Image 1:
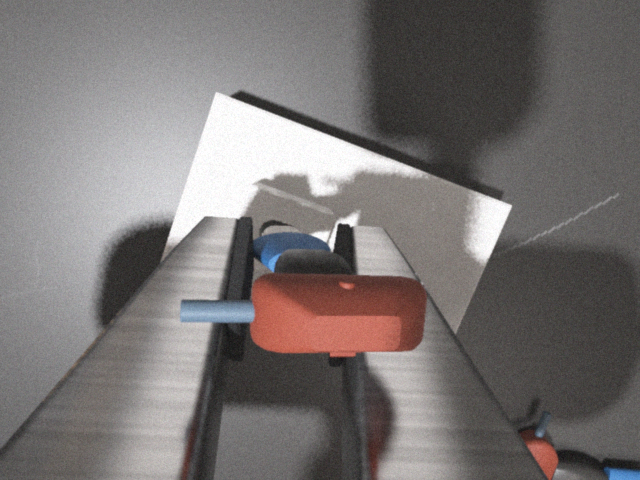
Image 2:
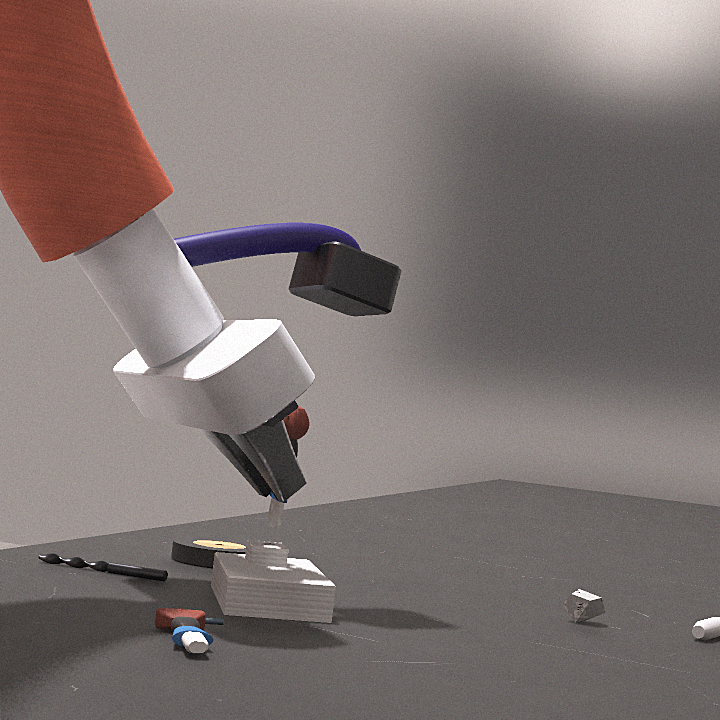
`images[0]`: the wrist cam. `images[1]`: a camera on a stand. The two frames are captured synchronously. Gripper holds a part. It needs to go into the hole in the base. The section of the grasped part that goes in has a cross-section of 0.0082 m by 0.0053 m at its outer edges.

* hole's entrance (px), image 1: [279, 236]
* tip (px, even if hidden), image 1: [280, 237]
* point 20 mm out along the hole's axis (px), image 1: [275, 256]
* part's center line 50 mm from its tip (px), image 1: [339, 310]
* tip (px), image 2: [272, 525]
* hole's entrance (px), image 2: [267, 543]
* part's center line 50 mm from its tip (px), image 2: [294, 422]
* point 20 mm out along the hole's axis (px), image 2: [272, 501]
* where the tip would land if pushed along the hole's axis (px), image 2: [270, 544]
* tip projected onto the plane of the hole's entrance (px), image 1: [281, 230]
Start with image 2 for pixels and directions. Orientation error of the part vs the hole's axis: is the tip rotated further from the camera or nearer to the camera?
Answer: further
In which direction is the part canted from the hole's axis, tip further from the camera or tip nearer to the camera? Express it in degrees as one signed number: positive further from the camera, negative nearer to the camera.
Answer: 8
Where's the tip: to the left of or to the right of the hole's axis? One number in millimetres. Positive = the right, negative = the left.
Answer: 1.5
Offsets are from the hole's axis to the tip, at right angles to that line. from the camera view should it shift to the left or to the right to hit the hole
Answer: to the left
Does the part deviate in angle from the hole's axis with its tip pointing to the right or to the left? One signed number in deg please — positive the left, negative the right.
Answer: 5
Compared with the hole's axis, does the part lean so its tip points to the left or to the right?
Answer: left
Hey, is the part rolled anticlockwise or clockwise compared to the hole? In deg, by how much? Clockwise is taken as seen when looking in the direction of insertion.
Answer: anticlockwise, 16°
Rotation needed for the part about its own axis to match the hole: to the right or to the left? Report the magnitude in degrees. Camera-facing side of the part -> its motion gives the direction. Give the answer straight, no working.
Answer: left, 16°
